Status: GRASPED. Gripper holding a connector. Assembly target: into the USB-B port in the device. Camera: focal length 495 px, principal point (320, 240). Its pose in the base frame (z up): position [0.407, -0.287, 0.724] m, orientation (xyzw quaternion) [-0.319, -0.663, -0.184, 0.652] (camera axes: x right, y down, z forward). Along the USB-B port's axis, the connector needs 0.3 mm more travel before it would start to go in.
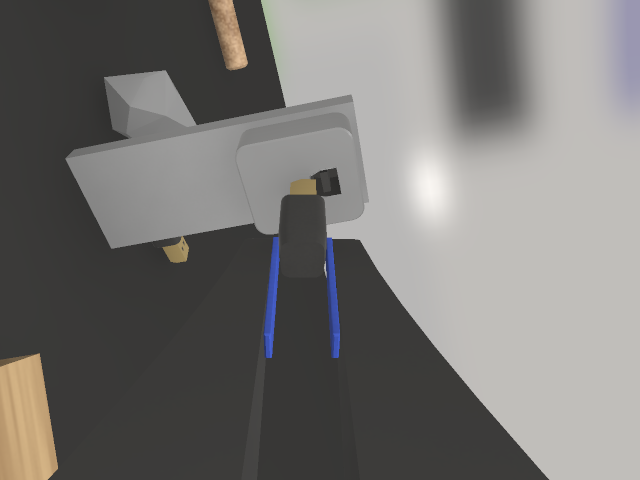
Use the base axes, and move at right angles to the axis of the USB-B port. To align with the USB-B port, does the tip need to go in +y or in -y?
-y

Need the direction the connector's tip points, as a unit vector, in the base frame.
[-0.99, 0.11, 0.01]

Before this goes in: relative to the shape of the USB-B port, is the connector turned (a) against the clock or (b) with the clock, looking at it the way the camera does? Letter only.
b

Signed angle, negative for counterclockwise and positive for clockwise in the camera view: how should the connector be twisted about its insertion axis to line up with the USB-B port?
-12°

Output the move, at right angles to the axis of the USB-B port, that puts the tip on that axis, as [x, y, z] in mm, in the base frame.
[-0.1, -0.9, 6.9]

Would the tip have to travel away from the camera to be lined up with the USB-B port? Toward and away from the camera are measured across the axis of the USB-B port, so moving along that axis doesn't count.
No

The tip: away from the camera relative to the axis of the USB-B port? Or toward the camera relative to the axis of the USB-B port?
Away

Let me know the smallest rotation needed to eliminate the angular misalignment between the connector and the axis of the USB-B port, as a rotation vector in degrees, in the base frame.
[0, -1, -2]

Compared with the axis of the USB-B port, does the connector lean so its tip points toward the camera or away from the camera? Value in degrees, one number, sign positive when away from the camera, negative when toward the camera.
-2

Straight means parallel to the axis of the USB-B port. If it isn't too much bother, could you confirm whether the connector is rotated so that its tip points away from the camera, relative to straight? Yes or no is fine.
No

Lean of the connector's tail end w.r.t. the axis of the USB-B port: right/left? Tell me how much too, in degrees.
0 deg
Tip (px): (303, 190)
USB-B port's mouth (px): (325, 183)
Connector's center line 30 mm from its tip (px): (302, 252)
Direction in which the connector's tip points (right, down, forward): [-0.02, -0.58, 0.82]
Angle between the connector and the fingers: 2 deg
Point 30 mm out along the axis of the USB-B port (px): (329, 239)
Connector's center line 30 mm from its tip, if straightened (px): (302, 248)
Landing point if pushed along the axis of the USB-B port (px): (303, 190)
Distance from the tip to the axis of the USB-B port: 7.0 mm
